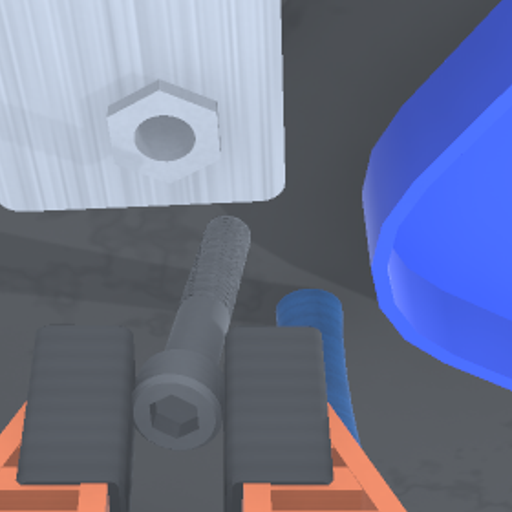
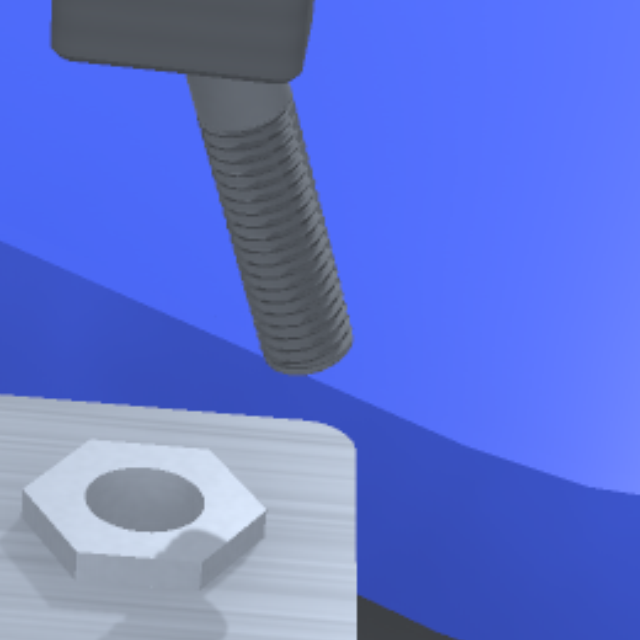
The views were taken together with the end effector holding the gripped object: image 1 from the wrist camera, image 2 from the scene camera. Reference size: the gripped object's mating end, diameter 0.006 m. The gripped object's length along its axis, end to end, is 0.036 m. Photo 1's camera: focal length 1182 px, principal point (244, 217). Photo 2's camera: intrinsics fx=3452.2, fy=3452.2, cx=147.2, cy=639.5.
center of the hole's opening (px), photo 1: (164, 138)
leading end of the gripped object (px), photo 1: (227, 235)
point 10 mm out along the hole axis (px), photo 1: (162, 195)
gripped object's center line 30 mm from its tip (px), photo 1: (185, 377)
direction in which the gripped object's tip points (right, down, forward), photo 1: [0.13, -0.47, 0.87]
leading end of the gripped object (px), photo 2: (308, 348)
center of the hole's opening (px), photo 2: (144, 499)
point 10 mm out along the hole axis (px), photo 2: (156, 361)
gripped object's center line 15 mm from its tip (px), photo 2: (257, 154)
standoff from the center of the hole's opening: 7.7 mm
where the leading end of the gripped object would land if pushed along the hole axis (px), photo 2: (297, 452)
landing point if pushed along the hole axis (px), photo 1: (227, 191)
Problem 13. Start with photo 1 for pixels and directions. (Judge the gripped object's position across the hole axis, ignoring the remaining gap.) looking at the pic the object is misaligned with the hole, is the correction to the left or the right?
to the left
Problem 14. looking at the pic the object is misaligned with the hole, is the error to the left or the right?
to the right
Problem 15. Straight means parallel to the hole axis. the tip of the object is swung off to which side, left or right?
right
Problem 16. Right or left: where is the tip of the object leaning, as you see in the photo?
right
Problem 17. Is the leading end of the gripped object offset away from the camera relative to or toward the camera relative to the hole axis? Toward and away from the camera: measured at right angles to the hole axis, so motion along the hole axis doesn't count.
away
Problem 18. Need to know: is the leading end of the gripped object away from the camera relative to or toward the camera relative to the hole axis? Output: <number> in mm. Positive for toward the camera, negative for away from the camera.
-8.9
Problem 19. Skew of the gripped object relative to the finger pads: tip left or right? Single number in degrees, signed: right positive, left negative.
9
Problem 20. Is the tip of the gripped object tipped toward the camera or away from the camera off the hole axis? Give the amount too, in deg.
away, 17 degrees
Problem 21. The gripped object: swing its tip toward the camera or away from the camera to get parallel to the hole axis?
toward
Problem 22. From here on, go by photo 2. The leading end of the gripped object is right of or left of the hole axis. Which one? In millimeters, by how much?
right, 9.3 mm
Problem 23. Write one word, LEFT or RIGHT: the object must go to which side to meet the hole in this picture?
LEFT
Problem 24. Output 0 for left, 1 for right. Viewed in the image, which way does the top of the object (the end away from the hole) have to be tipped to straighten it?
1
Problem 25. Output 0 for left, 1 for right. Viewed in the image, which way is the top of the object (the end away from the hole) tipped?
0
